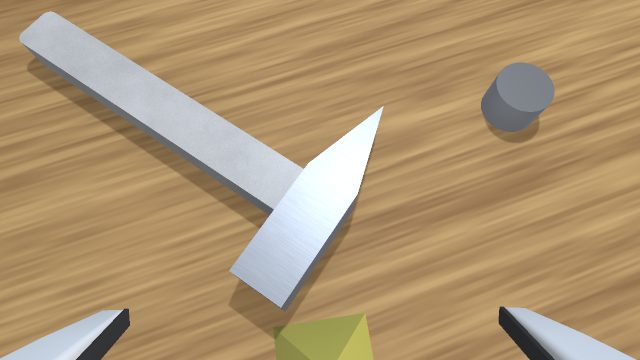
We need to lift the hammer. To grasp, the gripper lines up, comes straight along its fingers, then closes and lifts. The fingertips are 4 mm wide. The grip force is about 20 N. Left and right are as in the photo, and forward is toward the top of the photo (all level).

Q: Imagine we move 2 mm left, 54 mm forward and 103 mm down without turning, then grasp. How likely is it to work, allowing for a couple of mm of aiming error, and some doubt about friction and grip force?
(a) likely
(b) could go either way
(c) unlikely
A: c

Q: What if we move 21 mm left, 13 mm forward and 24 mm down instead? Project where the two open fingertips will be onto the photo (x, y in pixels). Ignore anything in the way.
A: [99, 274] and [390, 273]

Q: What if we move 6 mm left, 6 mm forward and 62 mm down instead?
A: [184, 308] and [414, 307]

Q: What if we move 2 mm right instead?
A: [136, 316] and [505, 314]

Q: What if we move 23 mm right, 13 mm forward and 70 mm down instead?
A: [264, 290] and [479, 289]

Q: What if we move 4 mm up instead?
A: [121, 315] and [506, 313]

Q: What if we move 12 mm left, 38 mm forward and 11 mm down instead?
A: [125, 179] and [423, 178]

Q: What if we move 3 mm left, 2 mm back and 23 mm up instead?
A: [58, 324] and [537, 321]

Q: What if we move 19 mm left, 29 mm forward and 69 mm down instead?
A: [163, 250] and [374, 249]
